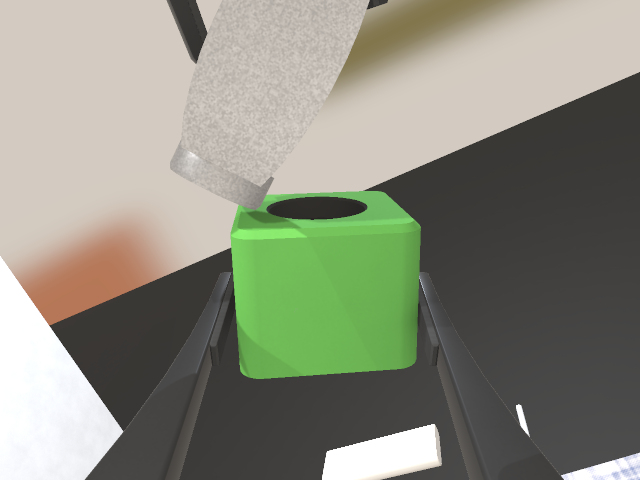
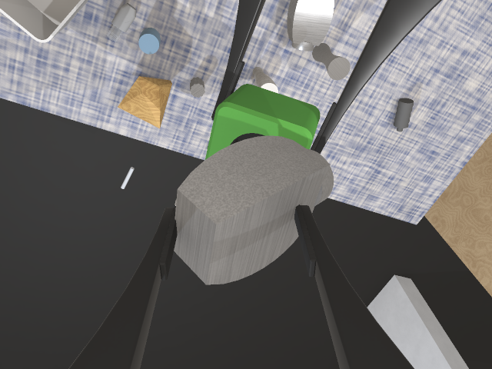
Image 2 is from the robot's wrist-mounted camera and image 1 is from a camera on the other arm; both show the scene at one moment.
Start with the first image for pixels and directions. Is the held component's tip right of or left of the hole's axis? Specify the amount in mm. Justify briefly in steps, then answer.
Tip at x=214, y=188, hole at x=317, y=207
Gap along the axis ≈ 7.5 mm
Pushed straight in, it lands at x=216, y=216
Its miss has a component of 100.9 px left
Scale that way ≈ 3.66 px/mm
Offset = 100.9 / 3.66 = 27.6 mm
Final answer: left, 27.6 mm
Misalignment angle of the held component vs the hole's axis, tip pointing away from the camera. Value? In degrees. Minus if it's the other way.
-8
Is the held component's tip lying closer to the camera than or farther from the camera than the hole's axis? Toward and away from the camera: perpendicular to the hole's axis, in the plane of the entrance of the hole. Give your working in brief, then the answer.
The first image: tip at x=214, y=188, hole at x=317, y=207
The second image: tip at x=311, y=175, hole at x=254, y=160
Let g be the gap along the axis, d the offset away from the first image's camera, and s the offset to the right in the first image
s ≈ -27.6 mm
In the first image it looks 5.4 mm out along the axis: 0.97 g + 0.22 d + 0.02 s = 5.4
In the second image it looks -7.8 mm out along the axis: 0.47 g + 0.86 d + 0.22 s = -7.8
Solving: g = 7.5 mm, d = -6.1 mm
Final answer: closer
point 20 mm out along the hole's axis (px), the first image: x=315, y=135
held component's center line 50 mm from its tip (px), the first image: x=299, y=13
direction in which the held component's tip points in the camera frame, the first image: [-0.45, 0.89, 0.06]
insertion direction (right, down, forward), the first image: [0.02, 0.96, 0.27]
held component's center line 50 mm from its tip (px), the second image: x=230, y=218
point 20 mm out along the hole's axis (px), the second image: x=243, y=178
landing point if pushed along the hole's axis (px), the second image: x=312, y=168
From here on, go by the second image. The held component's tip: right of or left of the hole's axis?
right
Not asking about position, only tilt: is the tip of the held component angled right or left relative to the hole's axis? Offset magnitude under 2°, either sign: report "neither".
right
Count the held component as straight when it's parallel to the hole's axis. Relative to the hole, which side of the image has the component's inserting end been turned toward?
Right
